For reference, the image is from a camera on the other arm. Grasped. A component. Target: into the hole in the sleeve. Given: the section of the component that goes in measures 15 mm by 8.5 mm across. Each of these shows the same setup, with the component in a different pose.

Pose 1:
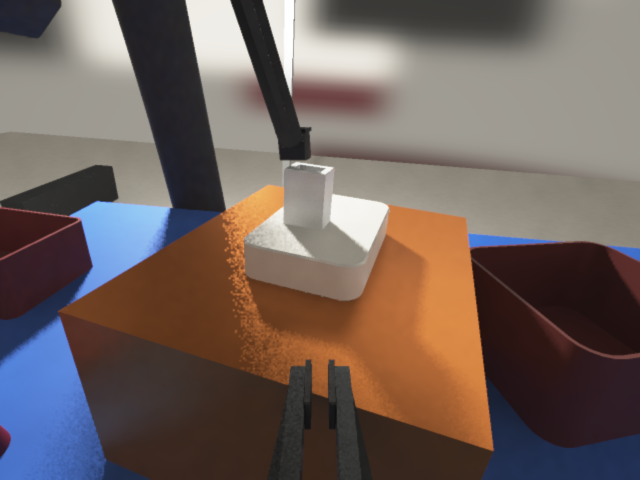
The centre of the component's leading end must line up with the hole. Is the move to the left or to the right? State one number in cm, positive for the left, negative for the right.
-0.77
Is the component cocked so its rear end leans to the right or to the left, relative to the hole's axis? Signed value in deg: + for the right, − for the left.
-7

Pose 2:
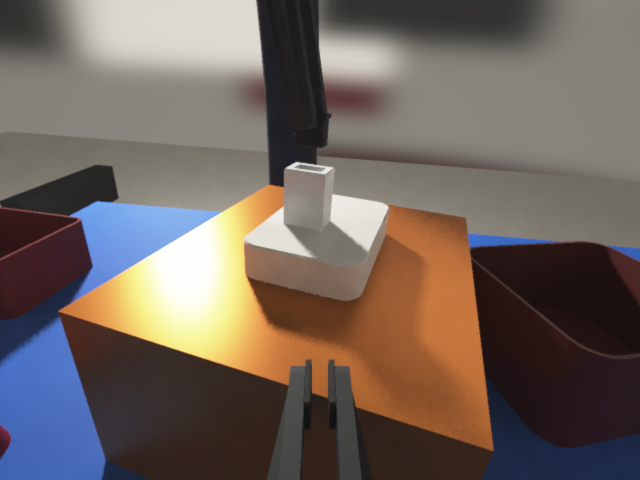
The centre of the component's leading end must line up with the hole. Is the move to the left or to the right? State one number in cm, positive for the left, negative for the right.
0.00
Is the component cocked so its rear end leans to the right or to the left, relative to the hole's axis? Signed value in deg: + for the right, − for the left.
0

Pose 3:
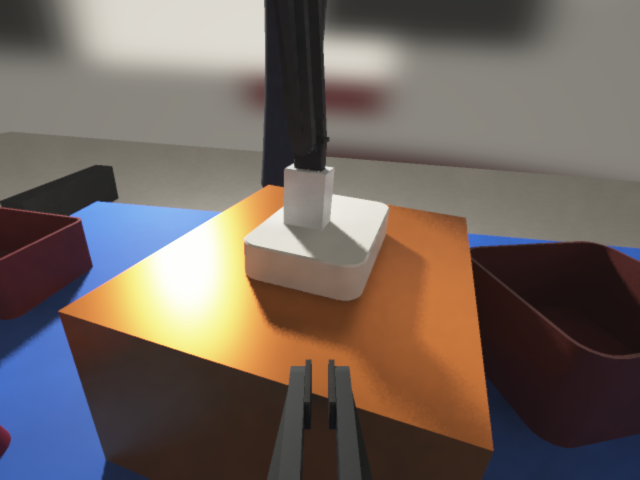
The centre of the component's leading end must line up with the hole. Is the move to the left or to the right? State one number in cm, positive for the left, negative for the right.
-0.01
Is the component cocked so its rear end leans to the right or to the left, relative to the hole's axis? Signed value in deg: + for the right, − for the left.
0

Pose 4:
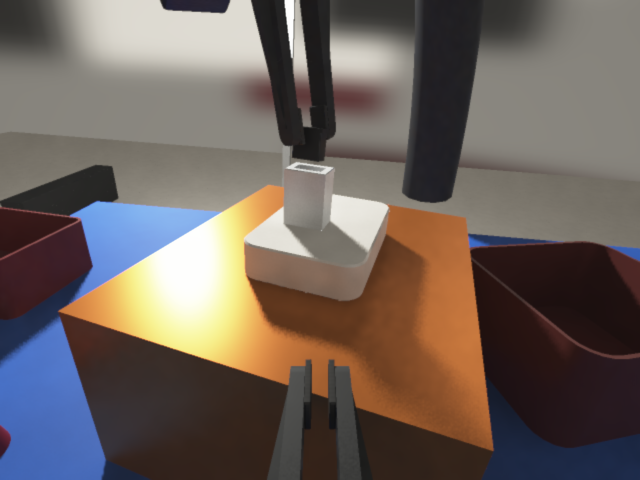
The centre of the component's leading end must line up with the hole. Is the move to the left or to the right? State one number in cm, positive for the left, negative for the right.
-0.12
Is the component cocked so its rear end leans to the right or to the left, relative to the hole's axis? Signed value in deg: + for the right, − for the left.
2

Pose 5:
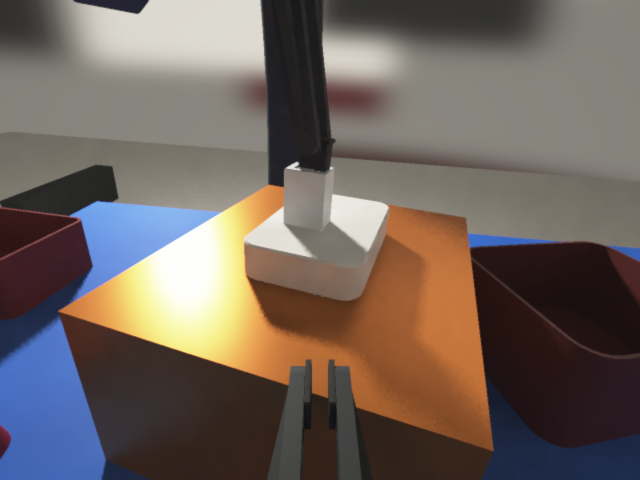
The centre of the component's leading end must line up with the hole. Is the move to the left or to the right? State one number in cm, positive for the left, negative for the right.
0.22
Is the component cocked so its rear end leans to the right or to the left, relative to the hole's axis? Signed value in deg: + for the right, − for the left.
3

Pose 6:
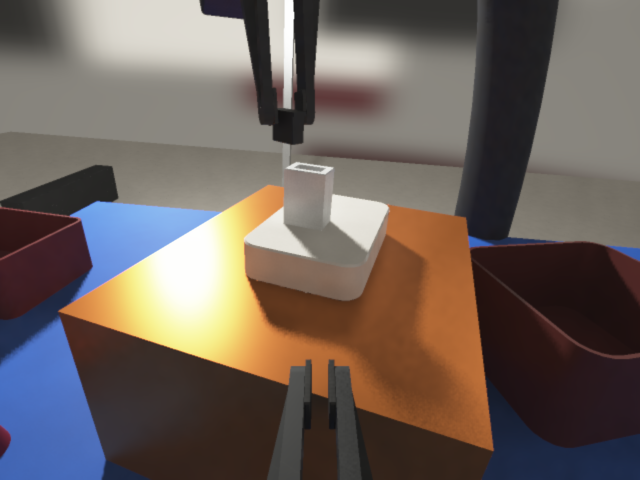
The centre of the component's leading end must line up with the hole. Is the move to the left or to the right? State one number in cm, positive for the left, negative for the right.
-1.21
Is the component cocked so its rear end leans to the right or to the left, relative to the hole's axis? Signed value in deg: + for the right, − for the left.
0

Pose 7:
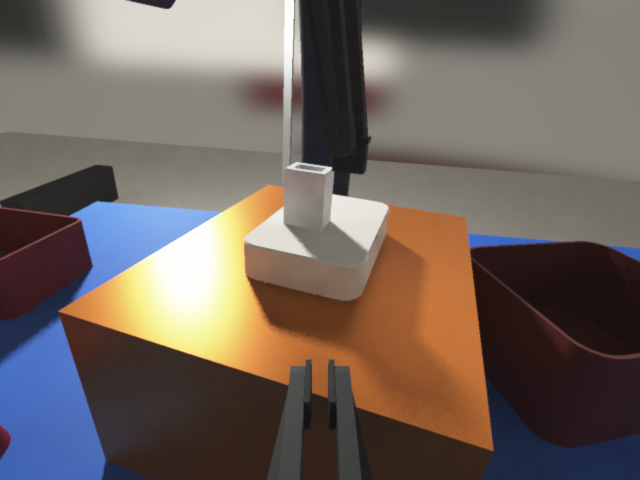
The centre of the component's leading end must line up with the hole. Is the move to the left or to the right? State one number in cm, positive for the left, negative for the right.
1.95
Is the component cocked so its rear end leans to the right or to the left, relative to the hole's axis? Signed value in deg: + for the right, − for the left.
-2

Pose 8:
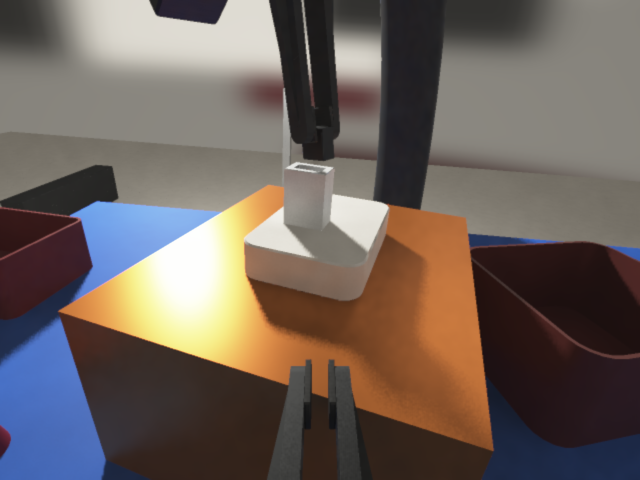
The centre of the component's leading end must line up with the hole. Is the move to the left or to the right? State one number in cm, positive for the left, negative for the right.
0.43
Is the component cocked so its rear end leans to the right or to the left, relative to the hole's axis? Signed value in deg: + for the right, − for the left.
-8
